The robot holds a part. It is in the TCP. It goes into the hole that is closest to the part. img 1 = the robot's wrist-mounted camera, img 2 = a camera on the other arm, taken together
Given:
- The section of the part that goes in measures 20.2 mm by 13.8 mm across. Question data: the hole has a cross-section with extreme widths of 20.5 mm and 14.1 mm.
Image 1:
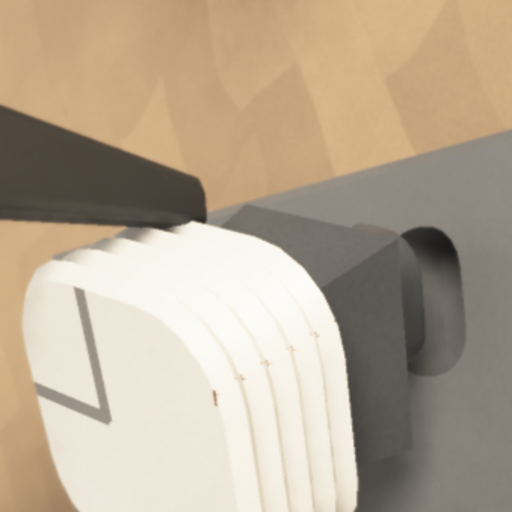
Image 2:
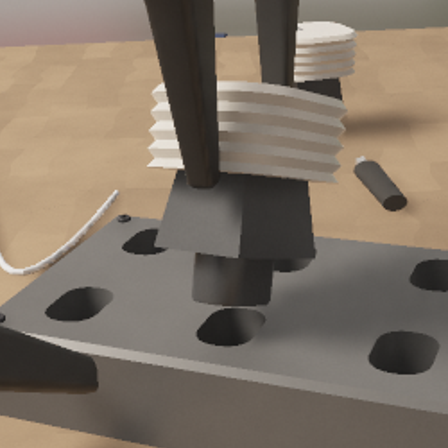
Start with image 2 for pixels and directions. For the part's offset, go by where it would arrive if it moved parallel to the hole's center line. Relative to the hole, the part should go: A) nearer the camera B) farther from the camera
B
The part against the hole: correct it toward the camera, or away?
away
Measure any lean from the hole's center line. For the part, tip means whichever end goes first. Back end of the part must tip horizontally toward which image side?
Left
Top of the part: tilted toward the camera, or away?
Away
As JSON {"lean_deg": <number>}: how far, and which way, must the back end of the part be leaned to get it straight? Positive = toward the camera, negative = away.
{"lean_deg": 19}
